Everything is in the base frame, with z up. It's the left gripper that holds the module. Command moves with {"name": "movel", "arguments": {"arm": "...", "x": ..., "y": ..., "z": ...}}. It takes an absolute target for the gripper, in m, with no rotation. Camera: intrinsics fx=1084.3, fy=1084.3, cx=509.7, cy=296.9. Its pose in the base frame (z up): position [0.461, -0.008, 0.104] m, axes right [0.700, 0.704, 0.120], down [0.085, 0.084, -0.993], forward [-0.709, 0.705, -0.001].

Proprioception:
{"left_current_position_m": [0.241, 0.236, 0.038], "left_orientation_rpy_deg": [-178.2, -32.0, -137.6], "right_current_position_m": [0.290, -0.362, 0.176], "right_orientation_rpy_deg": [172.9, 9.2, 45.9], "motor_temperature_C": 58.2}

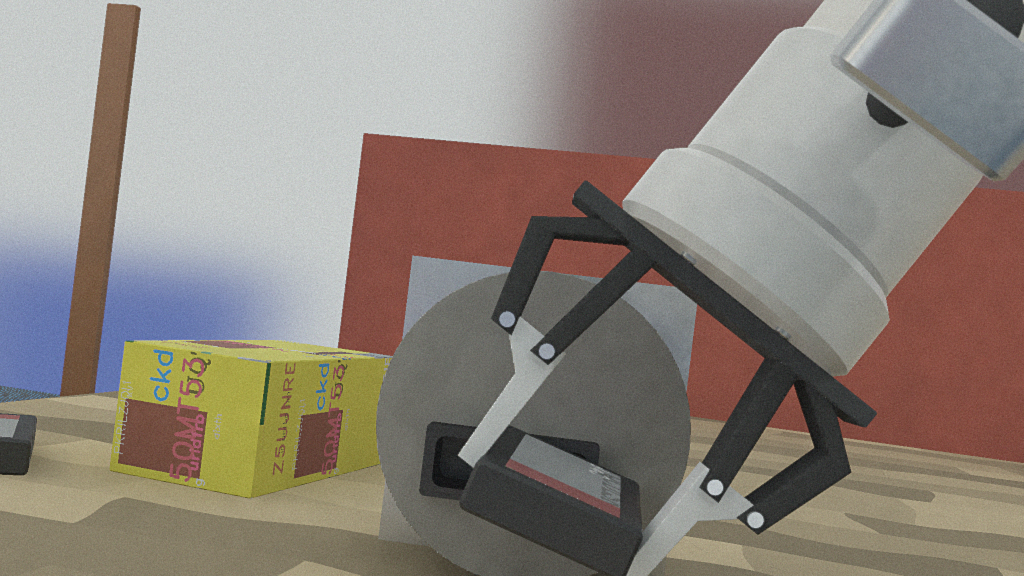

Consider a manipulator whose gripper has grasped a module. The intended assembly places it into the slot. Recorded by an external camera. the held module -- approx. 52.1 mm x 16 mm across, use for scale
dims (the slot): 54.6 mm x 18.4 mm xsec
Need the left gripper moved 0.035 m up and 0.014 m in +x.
{"name": "movel", "arguments": {"arm": "left", "x": 0.255, "y": 0.236, "z": 0.073}}
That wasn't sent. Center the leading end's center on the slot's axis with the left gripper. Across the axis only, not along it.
{"name": "movel", "arguments": {"arm": "left", "x": 0.226, "y": 0.223, "z": 0.036}}
